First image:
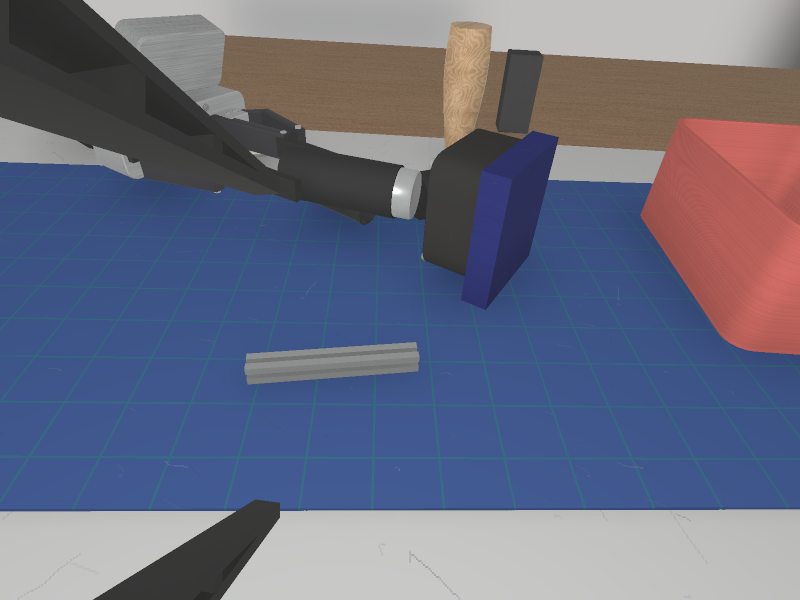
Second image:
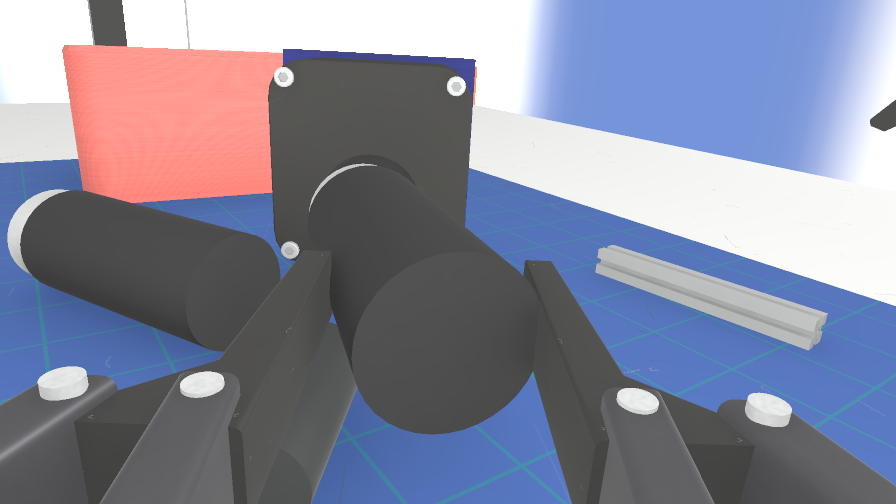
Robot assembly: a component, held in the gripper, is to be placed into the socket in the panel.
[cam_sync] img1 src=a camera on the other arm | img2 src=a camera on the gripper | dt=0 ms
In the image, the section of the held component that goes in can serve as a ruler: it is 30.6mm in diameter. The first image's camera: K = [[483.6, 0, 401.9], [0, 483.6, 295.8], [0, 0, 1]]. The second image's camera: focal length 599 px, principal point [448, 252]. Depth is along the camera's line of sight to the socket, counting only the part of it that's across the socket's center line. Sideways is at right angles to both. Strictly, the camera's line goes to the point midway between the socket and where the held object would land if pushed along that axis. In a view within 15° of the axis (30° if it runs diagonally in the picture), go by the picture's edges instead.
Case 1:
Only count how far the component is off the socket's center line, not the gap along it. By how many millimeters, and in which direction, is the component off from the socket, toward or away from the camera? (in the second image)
3.3 mm toward the camera
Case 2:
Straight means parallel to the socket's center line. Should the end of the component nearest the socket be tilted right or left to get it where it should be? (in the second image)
right
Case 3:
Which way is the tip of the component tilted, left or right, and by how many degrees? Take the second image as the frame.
Left, 15 degrees
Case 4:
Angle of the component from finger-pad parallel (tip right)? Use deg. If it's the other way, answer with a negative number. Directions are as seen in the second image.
-17
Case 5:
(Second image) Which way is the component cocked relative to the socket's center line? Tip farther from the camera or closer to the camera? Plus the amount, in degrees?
farther, 8°
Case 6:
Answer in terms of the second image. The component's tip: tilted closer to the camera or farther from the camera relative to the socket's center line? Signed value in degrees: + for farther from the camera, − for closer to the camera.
+8
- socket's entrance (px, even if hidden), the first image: [450, 212]
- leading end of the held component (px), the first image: [415, 195]
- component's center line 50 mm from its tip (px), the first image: [339, 181]
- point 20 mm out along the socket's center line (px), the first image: [421, 202]
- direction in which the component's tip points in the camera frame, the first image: [0.96, 0.22, -0.17]
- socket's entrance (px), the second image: [370, 204]
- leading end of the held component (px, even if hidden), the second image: [361, 214]
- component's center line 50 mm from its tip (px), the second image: [401, 273]
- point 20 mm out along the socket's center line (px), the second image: [363, 221]
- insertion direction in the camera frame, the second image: [-0.01, -0.33, 0.94]
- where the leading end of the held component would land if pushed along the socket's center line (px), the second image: [370, 194]
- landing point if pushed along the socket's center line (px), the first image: [450, 207]
